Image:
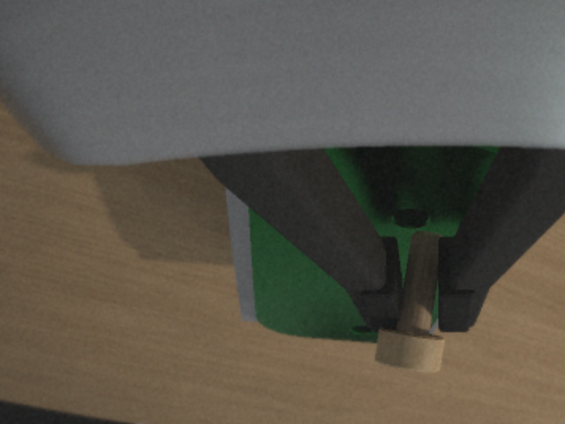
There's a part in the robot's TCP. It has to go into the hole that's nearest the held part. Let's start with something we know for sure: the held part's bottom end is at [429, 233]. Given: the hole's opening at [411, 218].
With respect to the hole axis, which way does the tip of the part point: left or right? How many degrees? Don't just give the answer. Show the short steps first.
Tip at [429, 233]
30 mm back along its center line: [408, 359]
If it were straight, that would be at [428, 356]
The difference has a component of 20.2 px left
At about 4.46 px/mm, that's 20.2 / 4.46 = 4.5 mm
Its back end leans asin(4.5 / 30) = 9° that way, so its tip points right
So: Right, 9°
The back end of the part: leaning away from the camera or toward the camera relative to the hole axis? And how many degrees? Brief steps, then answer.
If it were straight, the part would be seen about 61° from end-on
It's seen about 84° from end-on
Its back end leans 84 - 61 = 23° away from the camera, so its tip points toward the camera
So: Away, 23°
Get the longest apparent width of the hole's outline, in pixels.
35 px
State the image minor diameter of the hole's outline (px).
17 px
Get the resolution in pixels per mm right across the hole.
4.3
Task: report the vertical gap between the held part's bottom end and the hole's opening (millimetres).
2.6 mm
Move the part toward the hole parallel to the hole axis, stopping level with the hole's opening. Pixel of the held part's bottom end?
[429, 223]
